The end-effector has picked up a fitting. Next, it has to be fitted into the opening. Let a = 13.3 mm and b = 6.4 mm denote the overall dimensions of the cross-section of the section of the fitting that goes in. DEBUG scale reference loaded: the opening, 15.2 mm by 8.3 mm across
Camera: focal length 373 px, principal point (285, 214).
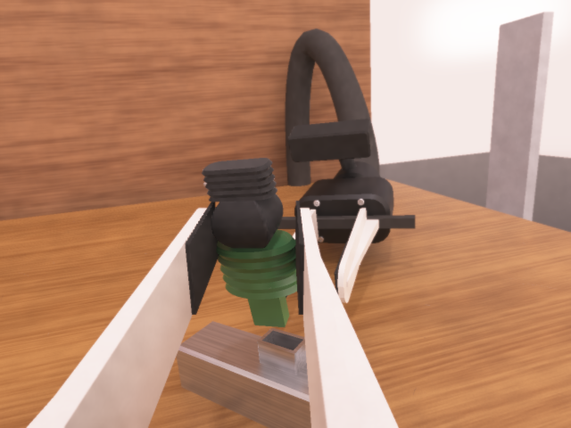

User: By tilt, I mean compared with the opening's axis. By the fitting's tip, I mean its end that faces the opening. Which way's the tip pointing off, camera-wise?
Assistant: Away from the camera.
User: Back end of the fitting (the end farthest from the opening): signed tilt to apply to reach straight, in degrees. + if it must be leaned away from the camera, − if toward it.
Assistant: 9.1°
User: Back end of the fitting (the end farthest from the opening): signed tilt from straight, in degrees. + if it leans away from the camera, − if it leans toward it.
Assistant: -9.1°
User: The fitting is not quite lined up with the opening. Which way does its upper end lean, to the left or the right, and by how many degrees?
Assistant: To the left, 6.1°
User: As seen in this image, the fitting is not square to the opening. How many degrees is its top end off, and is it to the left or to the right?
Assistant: 6.1 degrees, to the left
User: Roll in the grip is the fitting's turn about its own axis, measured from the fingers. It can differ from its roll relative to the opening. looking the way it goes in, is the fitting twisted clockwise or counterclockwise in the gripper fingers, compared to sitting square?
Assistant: clockwise
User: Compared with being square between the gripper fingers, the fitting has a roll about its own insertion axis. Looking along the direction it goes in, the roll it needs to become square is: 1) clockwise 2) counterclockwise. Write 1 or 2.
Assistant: 2
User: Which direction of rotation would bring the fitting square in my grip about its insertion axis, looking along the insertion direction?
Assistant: Counterclockwise
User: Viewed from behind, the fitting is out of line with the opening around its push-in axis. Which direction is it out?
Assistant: Counterclockwise
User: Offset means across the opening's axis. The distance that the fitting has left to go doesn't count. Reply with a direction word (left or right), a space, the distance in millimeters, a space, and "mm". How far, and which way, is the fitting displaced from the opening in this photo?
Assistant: left 3.6 mm
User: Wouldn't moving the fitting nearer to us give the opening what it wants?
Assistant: Yes
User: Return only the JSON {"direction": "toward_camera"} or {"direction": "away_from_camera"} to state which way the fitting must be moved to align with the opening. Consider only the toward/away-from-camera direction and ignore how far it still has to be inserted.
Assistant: {"direction": "toward_camera"}
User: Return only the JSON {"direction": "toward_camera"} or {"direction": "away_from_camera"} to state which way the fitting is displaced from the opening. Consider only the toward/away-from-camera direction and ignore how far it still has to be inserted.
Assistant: {"direction": "away_from_camera"}
